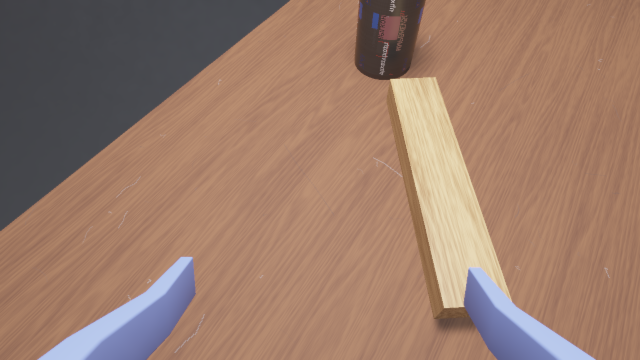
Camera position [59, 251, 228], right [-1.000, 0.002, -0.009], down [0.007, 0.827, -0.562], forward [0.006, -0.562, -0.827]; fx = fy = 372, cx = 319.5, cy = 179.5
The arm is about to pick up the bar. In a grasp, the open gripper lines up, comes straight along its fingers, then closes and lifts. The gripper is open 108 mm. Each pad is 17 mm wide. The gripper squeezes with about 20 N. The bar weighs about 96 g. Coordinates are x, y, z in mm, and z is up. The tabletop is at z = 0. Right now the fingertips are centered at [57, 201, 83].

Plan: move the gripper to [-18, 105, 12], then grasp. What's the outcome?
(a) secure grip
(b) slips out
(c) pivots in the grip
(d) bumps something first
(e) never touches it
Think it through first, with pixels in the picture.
Open fingertips: [355, 177] and [511, 182]
Their height above the table: 12 mm
Way in: clear.
The fingers overlap it by 28 mm from their tips.
Width at the pads: 38 mm
Once gripped, the pads press on it head-on.
Weight: about 96 g
Center of mass: [434, 178]
The pads can hold that.
Answer: a
